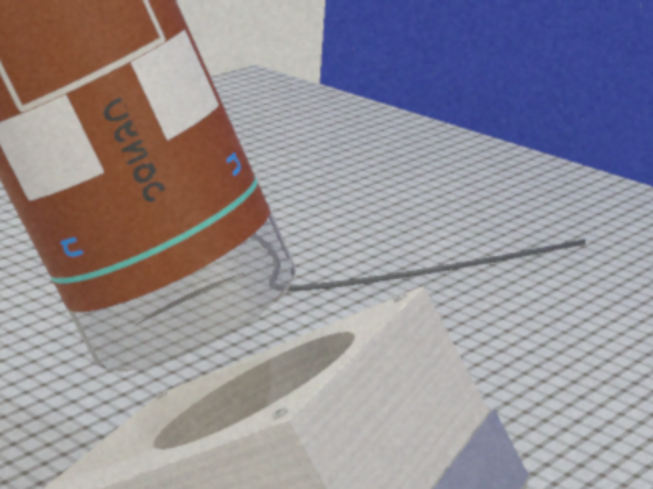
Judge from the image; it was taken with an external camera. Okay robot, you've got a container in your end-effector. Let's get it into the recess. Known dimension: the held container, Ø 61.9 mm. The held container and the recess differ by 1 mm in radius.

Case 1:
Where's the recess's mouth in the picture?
(253, 389)
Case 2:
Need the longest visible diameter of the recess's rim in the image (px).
229 px
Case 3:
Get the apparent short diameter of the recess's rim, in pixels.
41 px
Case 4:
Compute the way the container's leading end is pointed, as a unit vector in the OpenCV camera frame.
[0.41, 0.85, 0.33]
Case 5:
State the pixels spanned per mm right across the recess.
3.6
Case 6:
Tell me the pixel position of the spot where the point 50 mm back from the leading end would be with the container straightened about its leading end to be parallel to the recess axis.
(107, 158)
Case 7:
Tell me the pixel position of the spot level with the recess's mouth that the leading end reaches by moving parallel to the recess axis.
(239, 393)
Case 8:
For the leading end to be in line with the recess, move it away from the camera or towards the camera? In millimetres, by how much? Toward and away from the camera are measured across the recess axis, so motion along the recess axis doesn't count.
Can't tell exactly from this view: somewhere between 14.0 mm towards and 2.0 mm towards. A closer look or another angle would help.
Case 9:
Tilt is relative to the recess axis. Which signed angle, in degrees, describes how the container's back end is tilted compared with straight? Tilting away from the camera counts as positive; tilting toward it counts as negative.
-9°
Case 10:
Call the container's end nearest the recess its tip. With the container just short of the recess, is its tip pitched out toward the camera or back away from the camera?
Back away from the camera
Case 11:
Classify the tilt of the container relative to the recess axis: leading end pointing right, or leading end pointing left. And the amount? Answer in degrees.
Left, 3°
